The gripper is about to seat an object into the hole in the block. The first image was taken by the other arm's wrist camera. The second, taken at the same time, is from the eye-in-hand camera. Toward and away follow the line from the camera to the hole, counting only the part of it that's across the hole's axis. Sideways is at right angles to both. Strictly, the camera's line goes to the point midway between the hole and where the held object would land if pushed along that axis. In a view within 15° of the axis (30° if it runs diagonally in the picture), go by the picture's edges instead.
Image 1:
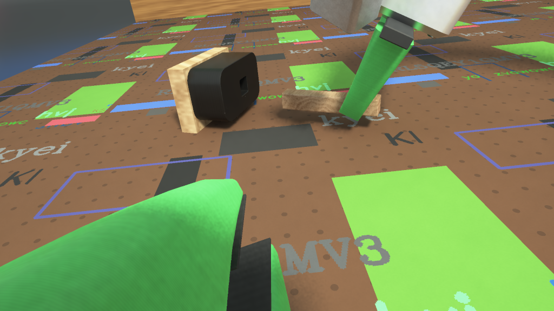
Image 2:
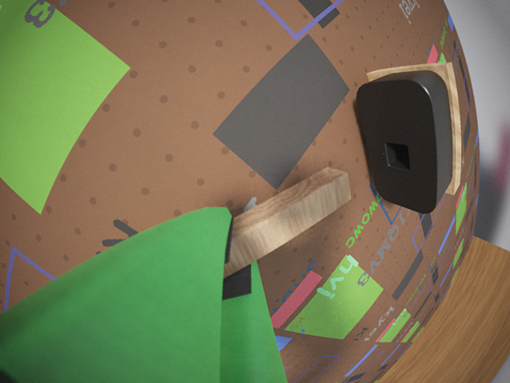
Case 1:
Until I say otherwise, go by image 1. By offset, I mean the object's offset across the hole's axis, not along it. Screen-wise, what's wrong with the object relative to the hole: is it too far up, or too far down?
It's too far down on the screen.
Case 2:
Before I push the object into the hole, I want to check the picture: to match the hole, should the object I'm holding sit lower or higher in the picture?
higher
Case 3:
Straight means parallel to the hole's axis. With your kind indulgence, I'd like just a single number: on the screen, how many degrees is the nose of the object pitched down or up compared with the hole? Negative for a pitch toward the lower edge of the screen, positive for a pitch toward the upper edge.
+2°
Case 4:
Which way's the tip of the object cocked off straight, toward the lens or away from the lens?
Away
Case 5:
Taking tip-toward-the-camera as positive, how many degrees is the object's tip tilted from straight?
-4 degrees
